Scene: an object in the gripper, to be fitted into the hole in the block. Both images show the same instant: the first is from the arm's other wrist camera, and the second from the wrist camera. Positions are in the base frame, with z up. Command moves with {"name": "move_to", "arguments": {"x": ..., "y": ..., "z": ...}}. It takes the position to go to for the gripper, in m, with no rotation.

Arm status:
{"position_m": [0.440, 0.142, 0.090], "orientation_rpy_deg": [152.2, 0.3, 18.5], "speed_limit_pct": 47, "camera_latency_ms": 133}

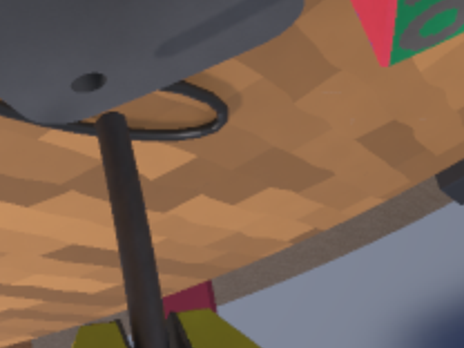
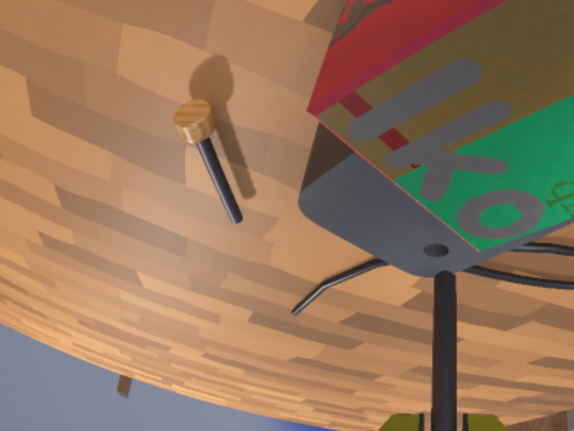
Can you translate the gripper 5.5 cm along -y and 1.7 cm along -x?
{"name": "move_to", "arguments": {"x": 0.423, "y": 0.087, "z": 0.090}}
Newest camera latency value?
133 ms
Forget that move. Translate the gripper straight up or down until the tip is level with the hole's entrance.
{"name": "move_to", "arguments": {"x": 0.440, "y": 0.142, "z": 0.083}}
